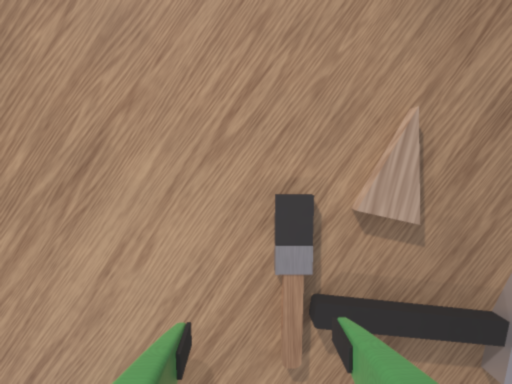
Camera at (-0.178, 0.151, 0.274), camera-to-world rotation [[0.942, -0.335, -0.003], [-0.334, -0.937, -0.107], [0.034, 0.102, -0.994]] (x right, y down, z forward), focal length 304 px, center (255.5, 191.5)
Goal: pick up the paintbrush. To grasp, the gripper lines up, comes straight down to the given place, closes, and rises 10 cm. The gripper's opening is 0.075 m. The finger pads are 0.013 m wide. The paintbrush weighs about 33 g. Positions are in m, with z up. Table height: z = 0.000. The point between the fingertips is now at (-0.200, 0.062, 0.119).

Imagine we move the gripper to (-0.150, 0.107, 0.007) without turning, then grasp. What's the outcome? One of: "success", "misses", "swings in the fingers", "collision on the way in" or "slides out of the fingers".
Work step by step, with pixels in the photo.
Open fingertips: (249, 197) and (334, 195)
Their height above the table: 0.007 m
Way in: clear.
The fingers overlap it by 0.005 m from their tips.
Width at the pads: 0.032 m
Once gripped, the pads press on it head-on.
Weight: about 33 g
Center of mass: (292, 271), 0.068 m horizontally from the middle of where it's gripped
The pads can hold that.
Answer: success
